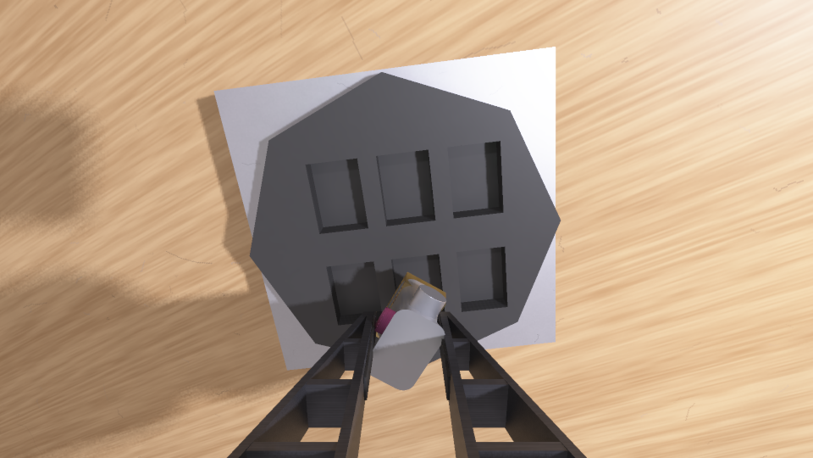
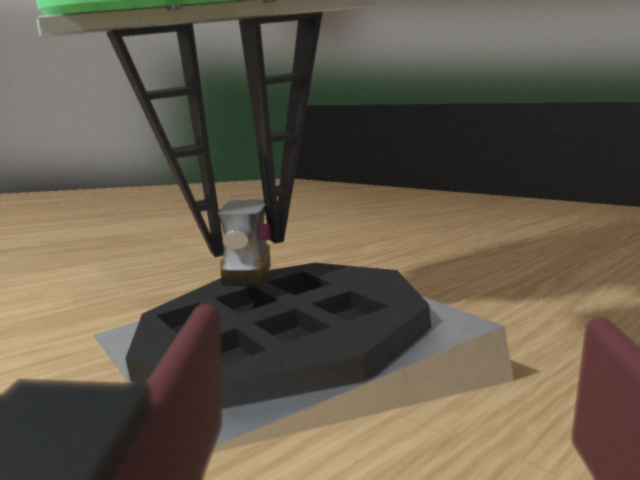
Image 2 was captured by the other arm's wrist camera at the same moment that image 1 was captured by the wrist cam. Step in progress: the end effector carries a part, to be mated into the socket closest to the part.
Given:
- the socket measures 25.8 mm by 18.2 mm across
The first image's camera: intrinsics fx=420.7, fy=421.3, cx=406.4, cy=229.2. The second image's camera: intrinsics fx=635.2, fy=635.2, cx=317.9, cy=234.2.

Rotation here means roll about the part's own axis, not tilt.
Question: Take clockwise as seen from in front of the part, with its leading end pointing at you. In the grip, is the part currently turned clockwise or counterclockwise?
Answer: Counterclockwise
